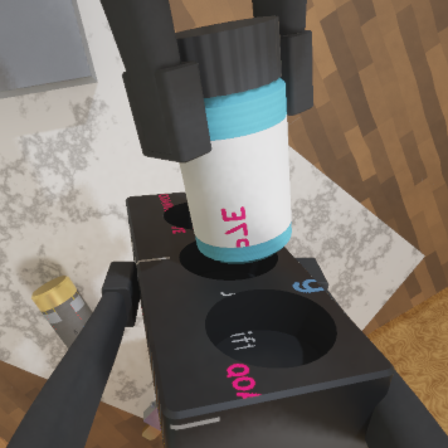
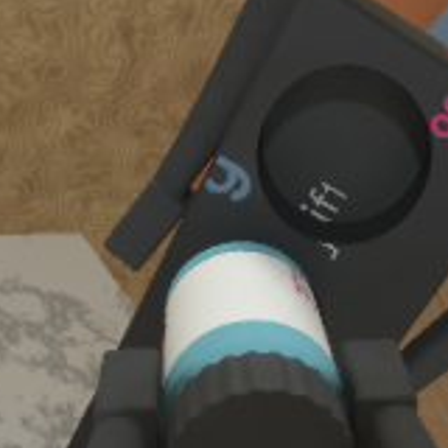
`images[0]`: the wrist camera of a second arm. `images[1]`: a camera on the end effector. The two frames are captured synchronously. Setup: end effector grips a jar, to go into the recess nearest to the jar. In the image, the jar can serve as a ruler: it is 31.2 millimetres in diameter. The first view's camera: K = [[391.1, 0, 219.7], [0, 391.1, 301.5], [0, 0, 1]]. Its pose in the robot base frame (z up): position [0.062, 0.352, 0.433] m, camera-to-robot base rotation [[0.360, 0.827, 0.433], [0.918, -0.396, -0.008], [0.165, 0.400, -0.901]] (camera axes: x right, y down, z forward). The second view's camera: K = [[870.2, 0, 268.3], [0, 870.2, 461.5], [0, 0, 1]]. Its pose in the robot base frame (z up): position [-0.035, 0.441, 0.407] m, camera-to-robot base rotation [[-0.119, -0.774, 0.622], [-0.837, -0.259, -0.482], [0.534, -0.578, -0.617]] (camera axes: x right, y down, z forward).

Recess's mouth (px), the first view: (228, 255)
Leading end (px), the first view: (244, 240)
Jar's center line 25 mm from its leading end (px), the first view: (234, 166)
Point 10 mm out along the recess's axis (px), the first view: (228, 228)
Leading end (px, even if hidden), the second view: (239, 309)
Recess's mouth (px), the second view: (245, 325)
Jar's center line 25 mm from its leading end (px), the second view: (247, 367)
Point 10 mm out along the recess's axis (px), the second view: (241, 344)
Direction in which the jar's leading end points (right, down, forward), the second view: [-0.09, -0.57, 0.82]
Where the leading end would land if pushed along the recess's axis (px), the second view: (243, 295)
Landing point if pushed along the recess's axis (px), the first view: (243, 261)
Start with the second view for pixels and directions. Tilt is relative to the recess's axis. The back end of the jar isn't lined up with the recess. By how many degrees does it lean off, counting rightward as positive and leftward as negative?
+10°
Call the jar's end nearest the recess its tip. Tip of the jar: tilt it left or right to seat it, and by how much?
Right by 10°
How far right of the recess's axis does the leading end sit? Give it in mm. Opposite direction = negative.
-2.2
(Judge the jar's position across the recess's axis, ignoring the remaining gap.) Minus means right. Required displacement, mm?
-2.2 mm
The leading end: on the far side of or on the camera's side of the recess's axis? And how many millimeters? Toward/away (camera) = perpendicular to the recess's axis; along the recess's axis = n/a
6.6 mm to the camera's side
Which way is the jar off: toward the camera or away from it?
Toward the camera, 6.6 mm.
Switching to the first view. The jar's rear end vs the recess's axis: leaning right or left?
Left
